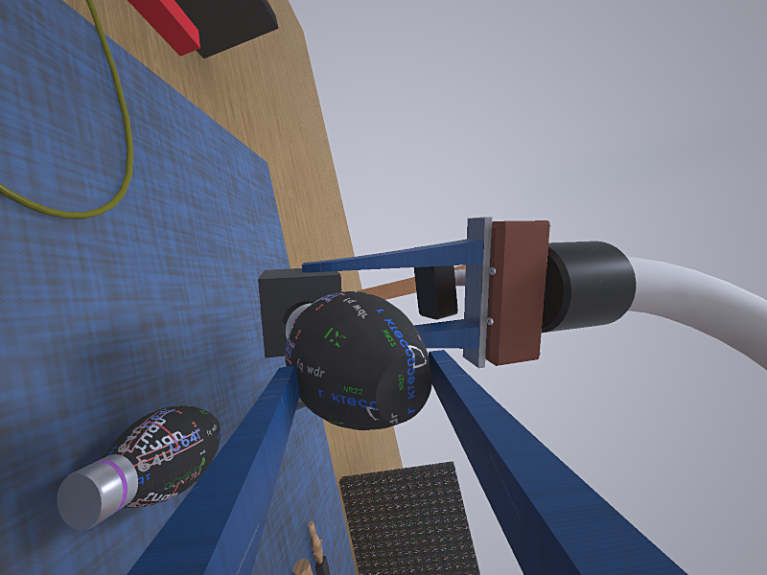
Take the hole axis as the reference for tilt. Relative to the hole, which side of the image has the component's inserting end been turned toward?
Left

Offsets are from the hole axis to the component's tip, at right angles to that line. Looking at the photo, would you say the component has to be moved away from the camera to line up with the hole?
Yes

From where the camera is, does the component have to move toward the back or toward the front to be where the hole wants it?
back

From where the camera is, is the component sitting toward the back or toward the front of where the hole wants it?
front

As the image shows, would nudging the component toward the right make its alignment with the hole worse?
Yes
